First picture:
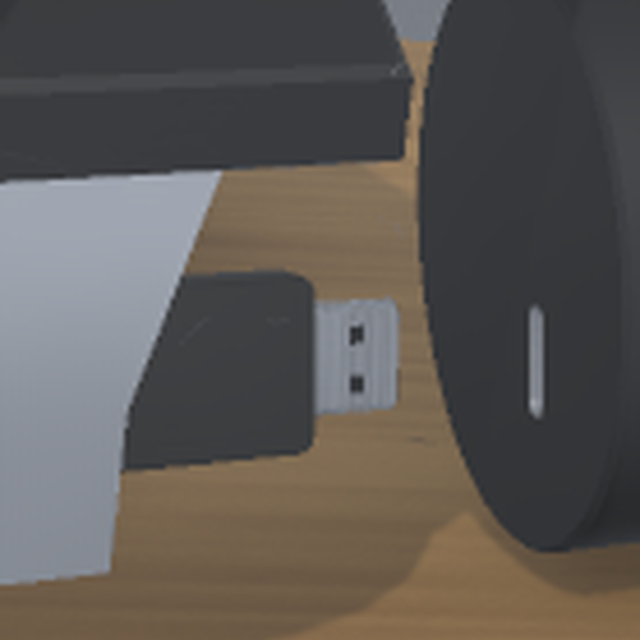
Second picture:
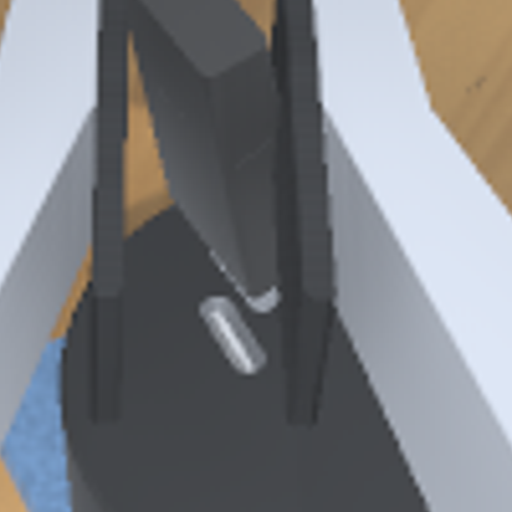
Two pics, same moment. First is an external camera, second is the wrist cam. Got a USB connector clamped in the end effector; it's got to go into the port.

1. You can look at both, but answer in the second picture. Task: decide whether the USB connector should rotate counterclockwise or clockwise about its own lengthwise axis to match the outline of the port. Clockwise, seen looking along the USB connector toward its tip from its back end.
clockwise
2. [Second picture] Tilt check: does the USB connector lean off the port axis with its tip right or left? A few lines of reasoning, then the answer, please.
Tip at (244,274)
30 mm back along its center line: (202,65)
If it were straight, that would be at (250,24)
The difference has a component of 47.6 px left
At about 14.05 px/mm, that's 47.6 / 14.05 = 3.4 mm
Its back end leans asin(3.4 / 30) = 7° that way, so its tip points right
=> right
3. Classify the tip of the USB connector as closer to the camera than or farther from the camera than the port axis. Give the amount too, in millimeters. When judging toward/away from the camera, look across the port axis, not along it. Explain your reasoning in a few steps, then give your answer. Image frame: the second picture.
The second picture: tip at (244,274), port at (232,334)
The first picture: tip at (392,353), port at (536,361)
Let g be the gap along the axis, d the offset away from the second picture's camera, and s the offset to the right in the second picture
s ≈ 0.9 mm
In the second picture it looks 4.9 mm out along the axis: 0.57 g + 0.82 d = 4.9
In the first picture it looks 9.9 mm out along the axis: 0.95 g + 0.23 d + 0.22 s = 9.9
Solving: g = 10.5 mm, d = -1.4 mm
=> 1.4 mm closer
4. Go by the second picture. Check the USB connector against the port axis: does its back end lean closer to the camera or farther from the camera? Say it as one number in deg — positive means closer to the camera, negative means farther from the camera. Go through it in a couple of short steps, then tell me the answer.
Tip at (244,274)
30 mm back along its center line: (202,65)
If it were straight, that would be at (250,24)
The difference has a component of 37.3 px closer to the camera
At about 10.22 px/mm, that's 37.3 / 10.22 = 3.6 mm
Its back end leans asin(3.6 / 30) = 7° that way, so its tip points farther from the camera
=> +7
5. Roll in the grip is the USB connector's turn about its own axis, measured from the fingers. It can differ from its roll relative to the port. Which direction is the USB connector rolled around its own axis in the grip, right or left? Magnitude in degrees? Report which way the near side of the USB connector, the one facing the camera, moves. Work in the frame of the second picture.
32 degrees right
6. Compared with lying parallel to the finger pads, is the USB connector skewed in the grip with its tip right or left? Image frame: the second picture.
right
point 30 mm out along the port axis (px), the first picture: (108,399)
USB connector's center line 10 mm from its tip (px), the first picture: (257,364)
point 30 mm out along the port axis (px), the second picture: (237,108)
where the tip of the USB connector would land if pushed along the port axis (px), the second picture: (242,346)
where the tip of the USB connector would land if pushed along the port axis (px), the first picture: (535,340)
